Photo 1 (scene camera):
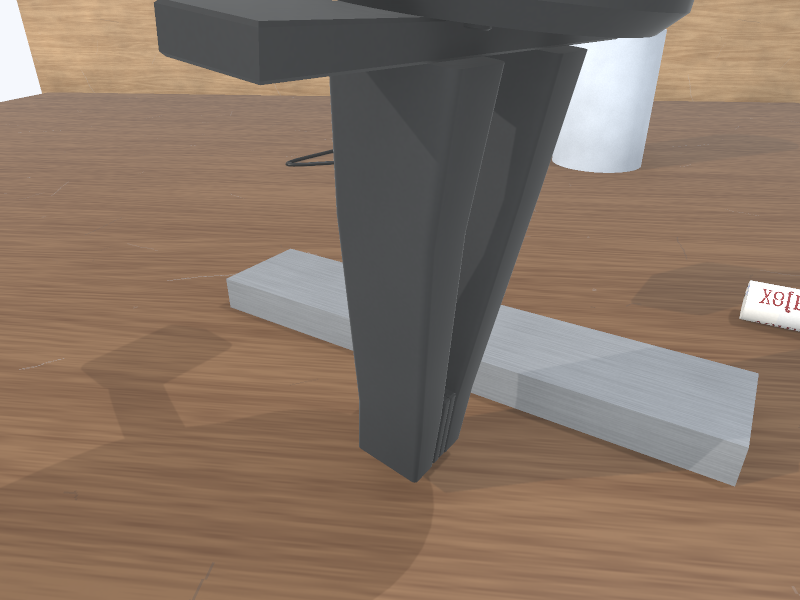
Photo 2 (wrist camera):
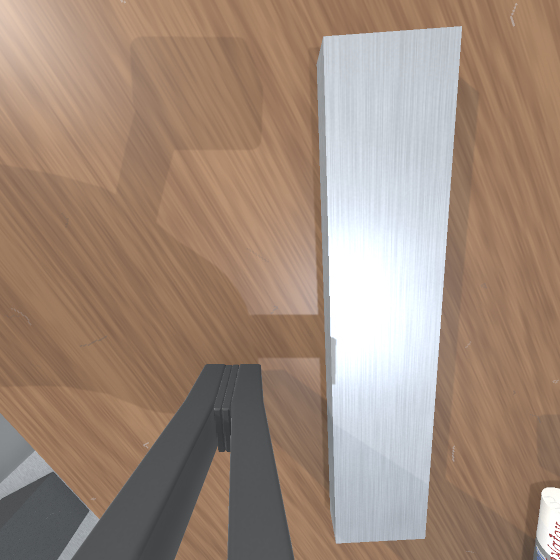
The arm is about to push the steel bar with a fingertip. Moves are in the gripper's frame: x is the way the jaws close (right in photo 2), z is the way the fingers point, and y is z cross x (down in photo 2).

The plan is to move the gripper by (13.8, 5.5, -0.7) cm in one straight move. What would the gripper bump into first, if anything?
The steel bar

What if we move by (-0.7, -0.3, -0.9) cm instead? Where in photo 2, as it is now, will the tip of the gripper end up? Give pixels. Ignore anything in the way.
(211, 394)

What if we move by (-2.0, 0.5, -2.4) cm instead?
(161, 448)

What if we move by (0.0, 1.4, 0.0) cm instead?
(236, 409)

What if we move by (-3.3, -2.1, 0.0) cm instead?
(143, 338)

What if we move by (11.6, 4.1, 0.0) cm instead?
(493, 453)
